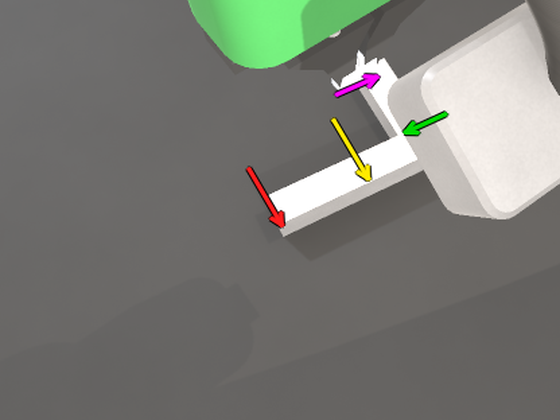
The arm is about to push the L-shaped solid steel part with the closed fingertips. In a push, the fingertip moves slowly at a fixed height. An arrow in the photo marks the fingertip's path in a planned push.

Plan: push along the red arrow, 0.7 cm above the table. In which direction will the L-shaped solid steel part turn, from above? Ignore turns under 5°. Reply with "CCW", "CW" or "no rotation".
CCW
